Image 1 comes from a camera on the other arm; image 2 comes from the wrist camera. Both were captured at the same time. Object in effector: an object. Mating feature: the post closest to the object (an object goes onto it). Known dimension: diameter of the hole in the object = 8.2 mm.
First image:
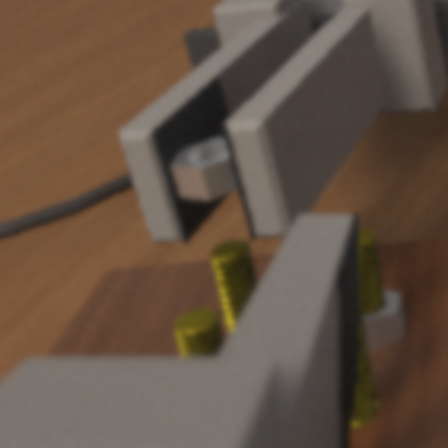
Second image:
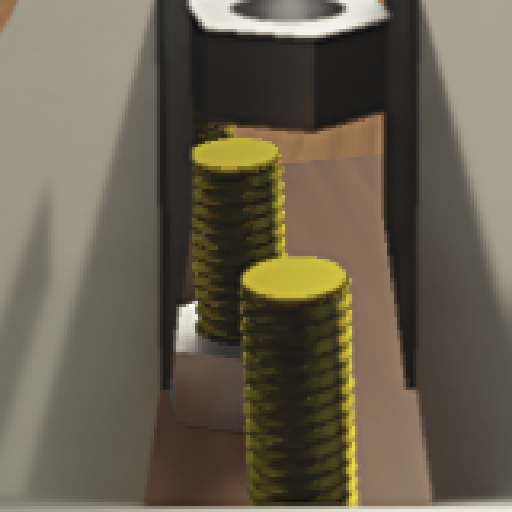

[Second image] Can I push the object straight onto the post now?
No. Tilt the object's top 2.2 degrees left, pivoting on its leading end. Move the object 0.9 mm farther from the camera. Then slide it straight on.
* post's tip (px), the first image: (229, 248)
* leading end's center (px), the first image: (217, 185)
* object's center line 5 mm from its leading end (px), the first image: (211, 161)
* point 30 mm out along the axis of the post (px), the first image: (197, 104)
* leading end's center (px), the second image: (288, 103)
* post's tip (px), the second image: (294, 276)
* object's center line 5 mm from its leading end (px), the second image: (288, 33)
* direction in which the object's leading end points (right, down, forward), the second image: [0.00, 0.99, 0.17]
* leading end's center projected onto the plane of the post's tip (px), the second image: (295, 282)
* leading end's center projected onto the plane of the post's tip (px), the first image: (231, 246)

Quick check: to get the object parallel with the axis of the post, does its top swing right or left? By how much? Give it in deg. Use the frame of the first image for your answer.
2.5 degrees right
